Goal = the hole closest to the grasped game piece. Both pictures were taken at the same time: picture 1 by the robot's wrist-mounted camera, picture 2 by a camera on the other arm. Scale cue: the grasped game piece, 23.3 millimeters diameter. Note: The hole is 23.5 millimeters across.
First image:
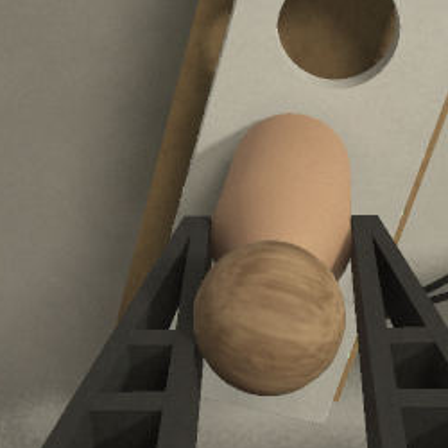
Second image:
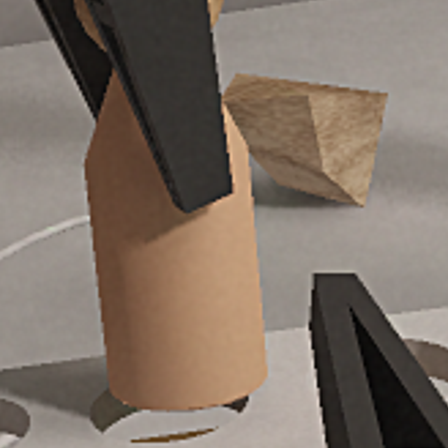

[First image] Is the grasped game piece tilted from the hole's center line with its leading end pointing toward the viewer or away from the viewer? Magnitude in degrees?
3° away
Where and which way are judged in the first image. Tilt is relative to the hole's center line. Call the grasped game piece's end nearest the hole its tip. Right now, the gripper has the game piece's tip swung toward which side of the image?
Right
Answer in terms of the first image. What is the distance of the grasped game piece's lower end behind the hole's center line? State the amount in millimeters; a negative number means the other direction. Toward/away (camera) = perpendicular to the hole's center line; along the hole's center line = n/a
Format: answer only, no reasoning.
-3.4
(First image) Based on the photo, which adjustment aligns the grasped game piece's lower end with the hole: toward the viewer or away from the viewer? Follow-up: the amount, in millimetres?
3.4 mm away
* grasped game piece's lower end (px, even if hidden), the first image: (291, 168)
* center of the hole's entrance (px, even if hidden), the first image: (291, 178)
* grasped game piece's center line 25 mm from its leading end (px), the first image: (284, 219)
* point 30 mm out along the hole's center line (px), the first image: (293, 250)
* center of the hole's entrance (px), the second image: (169, 403)
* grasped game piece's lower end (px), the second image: (188, 381)
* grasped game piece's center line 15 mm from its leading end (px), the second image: (178, 283)
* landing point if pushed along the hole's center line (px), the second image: (190, 397)
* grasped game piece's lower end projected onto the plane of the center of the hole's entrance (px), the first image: (291, 163)
